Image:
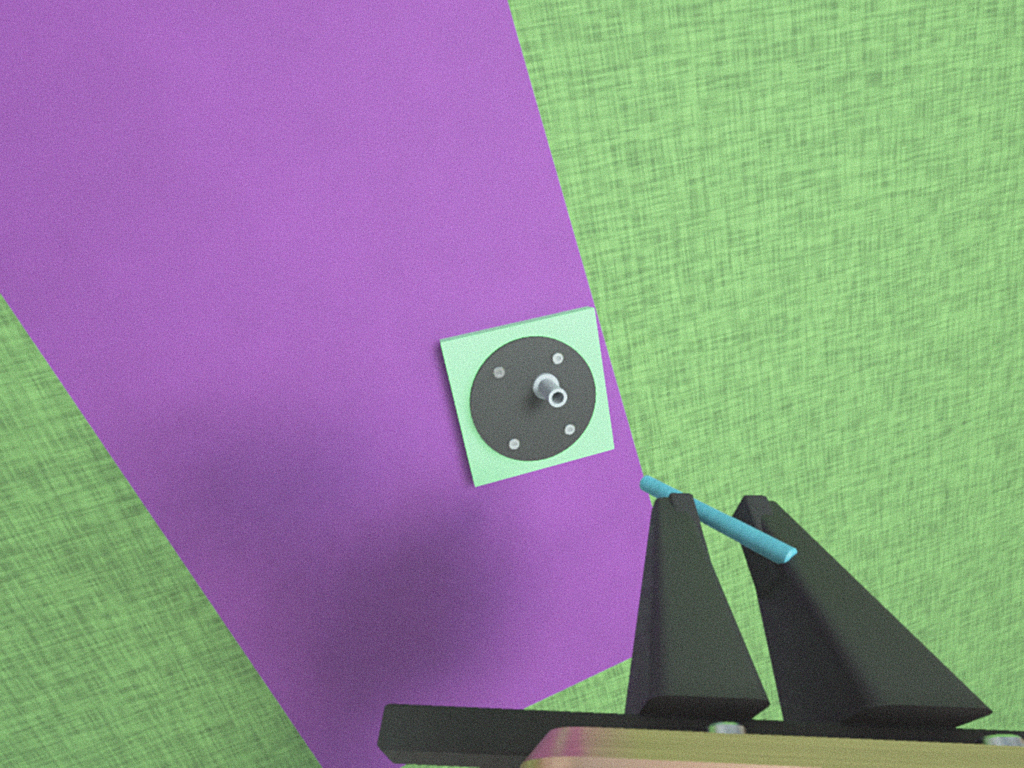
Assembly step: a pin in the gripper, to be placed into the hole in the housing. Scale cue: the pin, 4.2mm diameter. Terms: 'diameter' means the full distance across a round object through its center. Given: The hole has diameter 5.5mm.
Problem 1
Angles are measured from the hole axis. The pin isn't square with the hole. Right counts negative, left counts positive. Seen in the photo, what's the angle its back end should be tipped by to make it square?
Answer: 20°

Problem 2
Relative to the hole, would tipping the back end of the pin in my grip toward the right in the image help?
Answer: No

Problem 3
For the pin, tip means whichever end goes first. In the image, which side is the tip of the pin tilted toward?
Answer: Left

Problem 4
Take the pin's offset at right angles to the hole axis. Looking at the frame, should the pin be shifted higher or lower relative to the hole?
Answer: Higher

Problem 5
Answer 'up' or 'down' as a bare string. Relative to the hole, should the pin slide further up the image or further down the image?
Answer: up
